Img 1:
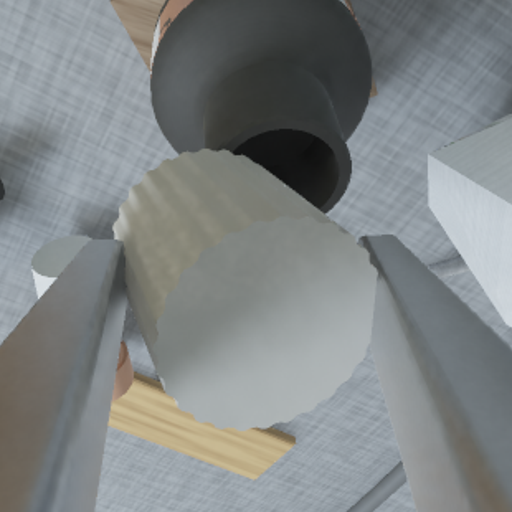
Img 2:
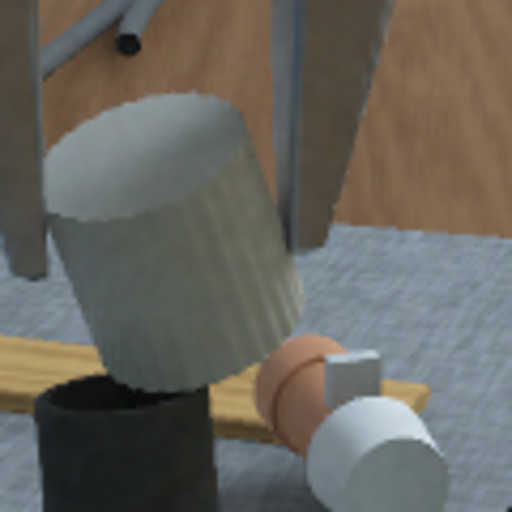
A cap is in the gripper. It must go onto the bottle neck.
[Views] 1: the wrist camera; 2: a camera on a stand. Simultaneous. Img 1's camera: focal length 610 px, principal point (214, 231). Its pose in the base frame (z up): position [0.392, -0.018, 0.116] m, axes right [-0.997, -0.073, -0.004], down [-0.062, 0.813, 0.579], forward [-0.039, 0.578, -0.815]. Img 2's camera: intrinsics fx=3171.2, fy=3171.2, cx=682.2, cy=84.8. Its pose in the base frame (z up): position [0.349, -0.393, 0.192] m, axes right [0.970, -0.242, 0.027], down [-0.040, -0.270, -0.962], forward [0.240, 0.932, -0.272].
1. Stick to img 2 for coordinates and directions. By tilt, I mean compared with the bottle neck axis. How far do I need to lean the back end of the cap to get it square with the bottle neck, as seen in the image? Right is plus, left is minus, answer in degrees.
12.9°
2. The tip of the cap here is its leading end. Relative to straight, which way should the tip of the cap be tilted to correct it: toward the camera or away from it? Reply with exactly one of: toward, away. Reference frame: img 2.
toward
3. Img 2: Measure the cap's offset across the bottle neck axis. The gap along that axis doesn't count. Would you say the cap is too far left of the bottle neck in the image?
No
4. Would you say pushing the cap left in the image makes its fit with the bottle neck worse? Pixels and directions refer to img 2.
No
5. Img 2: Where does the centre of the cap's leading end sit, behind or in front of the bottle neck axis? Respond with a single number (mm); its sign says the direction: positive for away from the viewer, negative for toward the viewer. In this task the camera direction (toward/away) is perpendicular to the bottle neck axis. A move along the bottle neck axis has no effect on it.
+9
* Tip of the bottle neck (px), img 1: (279, 179)
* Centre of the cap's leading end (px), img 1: (202, 237)
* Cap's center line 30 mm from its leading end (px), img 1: (272, 329)
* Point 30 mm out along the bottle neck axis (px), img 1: (308, 316)
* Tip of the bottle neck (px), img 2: (121, 391)
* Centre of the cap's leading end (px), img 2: (202, 324)
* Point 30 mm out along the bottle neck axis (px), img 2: (101, 184)
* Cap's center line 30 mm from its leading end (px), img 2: (140, 157)
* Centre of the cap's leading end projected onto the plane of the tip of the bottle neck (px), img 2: (206, 367)
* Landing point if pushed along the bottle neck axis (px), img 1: (201, 213)
